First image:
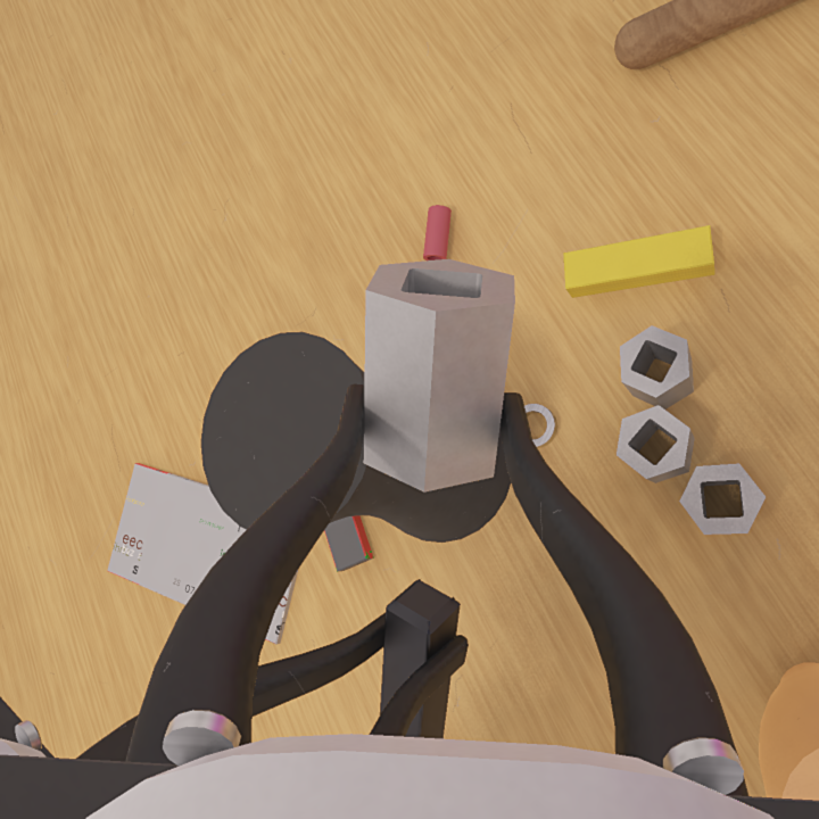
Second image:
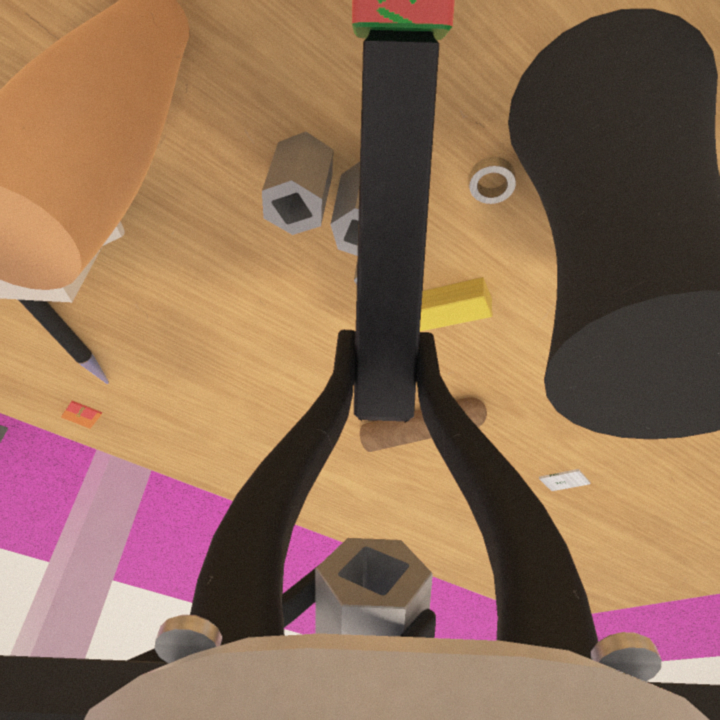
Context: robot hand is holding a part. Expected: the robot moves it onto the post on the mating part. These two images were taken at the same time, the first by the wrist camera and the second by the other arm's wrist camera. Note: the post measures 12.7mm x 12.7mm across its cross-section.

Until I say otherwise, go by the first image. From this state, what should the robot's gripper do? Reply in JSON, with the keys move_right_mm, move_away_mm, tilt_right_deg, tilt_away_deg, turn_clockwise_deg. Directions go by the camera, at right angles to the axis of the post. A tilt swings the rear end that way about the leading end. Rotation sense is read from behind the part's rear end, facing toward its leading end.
{"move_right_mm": 1.3, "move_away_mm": 2.8, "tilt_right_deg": 1, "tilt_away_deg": 1, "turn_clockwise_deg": 30}
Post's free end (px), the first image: [424, 599]
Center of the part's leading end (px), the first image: [431, 451]
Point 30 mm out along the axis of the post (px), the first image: [434, 489]
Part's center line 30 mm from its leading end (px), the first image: [441, 305]
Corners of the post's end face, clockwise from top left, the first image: [391, 601], [419, 576], [456, 597], [429, 623]
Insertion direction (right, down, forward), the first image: [-0.06, 0.88, 0.47]
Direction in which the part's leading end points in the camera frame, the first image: [-0.04, 0.87, 0.49]
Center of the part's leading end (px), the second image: [374, 569]
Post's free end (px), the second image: [383, 411]
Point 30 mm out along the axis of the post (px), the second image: [377, 524]
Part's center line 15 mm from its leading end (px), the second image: [371, 619]
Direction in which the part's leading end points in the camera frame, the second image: [0.03, -0.94, -0.35]
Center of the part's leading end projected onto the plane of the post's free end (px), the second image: [381, 417]
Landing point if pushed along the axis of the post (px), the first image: [417, 607]
